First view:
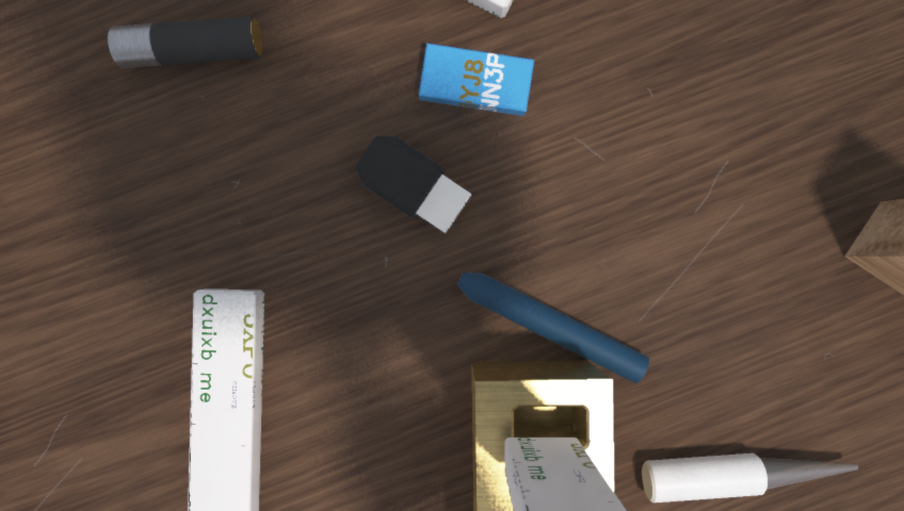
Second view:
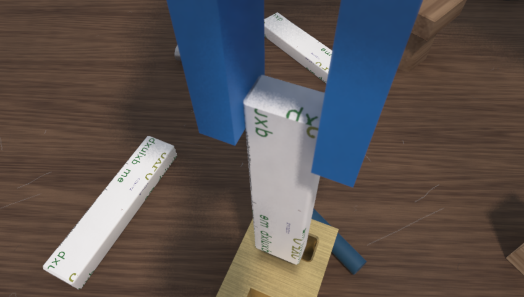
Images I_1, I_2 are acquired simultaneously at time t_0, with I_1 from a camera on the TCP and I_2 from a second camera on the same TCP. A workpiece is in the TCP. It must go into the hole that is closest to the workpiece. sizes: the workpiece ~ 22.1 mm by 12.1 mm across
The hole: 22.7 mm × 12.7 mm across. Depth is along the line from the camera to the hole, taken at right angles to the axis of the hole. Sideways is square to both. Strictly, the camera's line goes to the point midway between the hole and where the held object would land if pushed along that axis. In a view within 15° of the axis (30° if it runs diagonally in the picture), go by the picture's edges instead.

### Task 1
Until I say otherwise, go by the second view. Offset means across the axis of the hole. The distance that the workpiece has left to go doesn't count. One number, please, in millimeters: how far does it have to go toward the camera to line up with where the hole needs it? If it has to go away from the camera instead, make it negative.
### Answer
-5.6 mm
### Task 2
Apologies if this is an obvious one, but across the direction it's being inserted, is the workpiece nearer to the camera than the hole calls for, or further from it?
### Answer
nearer
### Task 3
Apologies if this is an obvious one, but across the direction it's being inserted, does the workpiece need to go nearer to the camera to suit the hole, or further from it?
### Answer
further
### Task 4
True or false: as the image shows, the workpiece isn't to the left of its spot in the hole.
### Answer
False
